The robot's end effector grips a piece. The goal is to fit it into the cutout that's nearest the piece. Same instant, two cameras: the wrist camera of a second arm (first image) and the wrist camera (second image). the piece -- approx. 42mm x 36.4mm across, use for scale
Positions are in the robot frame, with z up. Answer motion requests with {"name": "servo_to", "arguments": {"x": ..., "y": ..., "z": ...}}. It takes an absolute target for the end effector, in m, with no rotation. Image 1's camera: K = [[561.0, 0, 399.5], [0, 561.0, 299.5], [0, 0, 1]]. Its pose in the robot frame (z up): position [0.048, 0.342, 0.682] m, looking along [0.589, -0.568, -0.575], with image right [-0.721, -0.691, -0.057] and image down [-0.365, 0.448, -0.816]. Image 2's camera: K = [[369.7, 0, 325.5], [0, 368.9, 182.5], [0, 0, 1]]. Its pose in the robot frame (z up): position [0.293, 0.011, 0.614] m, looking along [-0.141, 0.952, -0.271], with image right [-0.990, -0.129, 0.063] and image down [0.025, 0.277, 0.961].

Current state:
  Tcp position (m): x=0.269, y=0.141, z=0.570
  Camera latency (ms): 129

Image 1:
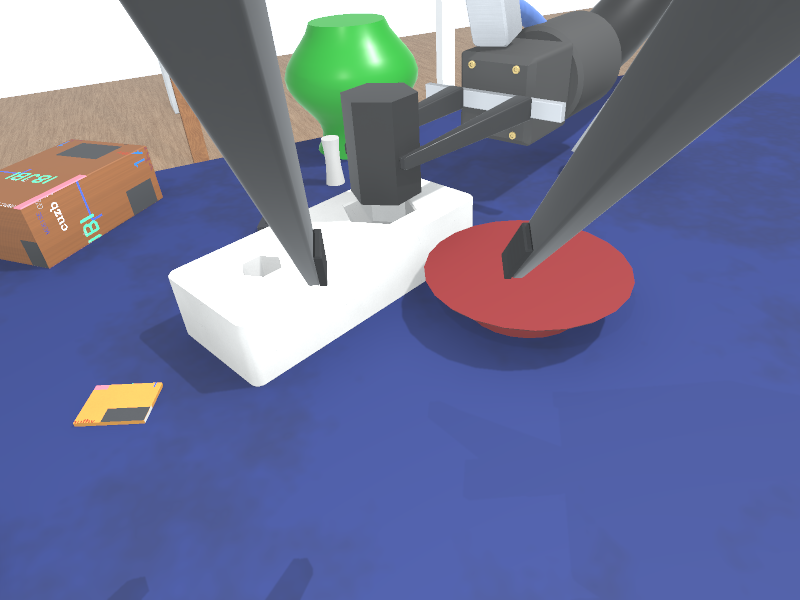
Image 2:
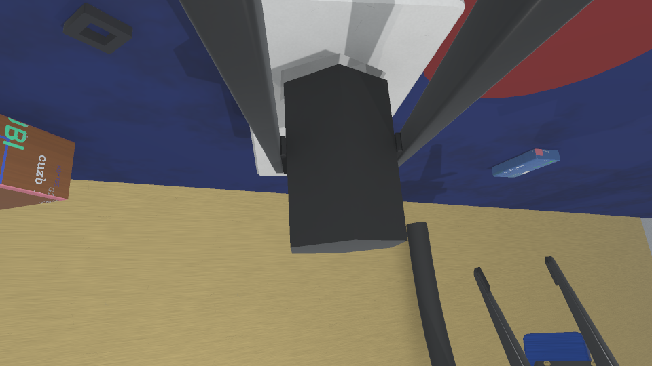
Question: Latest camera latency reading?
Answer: 129 ms
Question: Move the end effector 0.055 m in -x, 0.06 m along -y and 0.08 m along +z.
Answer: {"name": "servo_to", "arguments": {"x": 0.214, "y": 0.081, "z": 0.650}}
